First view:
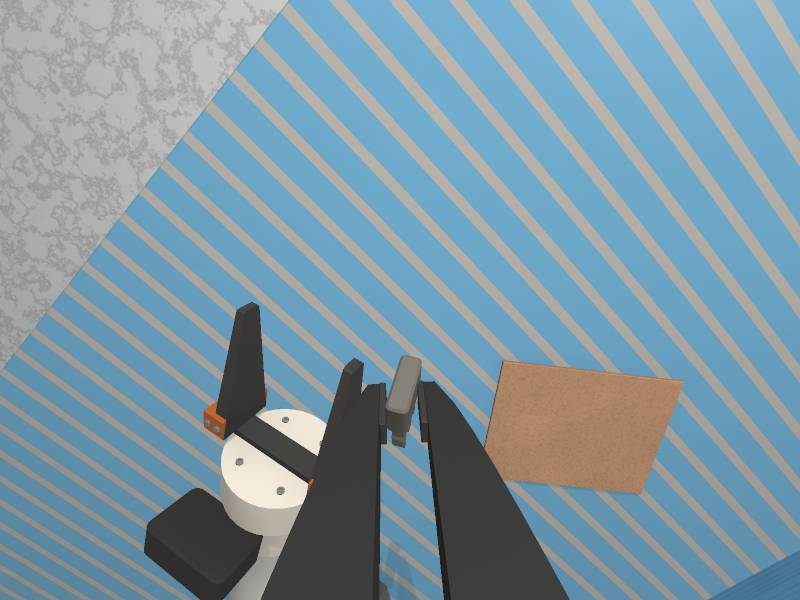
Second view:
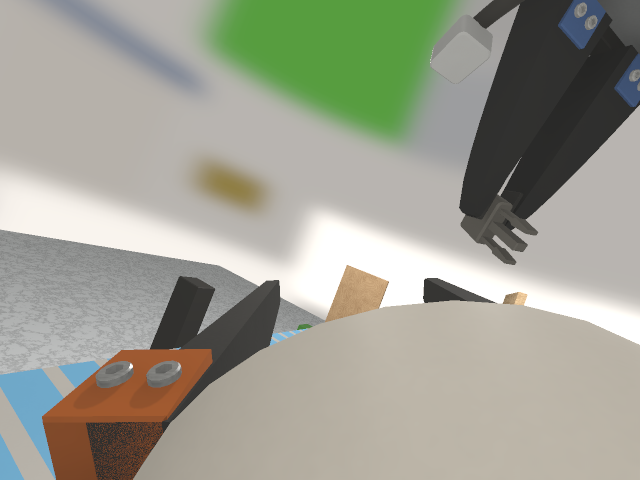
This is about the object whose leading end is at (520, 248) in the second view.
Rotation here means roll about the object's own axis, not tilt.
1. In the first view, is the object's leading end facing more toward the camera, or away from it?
Away
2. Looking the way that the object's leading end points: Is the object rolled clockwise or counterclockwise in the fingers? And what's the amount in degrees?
Clockwise, 17°
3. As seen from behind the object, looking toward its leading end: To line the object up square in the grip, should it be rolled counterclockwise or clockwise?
Counterclockwise
